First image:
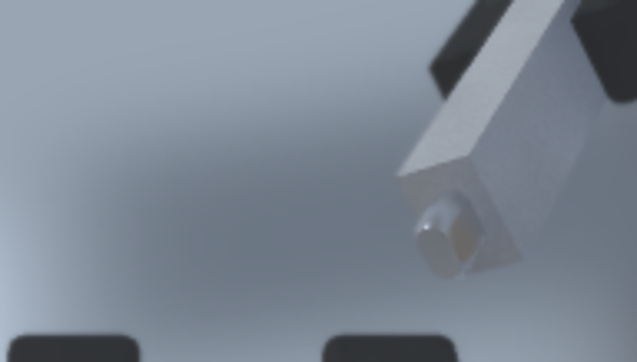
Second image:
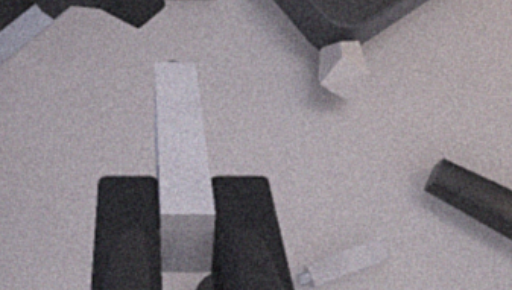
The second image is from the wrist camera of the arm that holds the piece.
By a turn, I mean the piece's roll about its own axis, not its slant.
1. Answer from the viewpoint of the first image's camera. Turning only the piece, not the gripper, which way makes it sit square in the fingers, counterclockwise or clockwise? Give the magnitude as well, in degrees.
0°
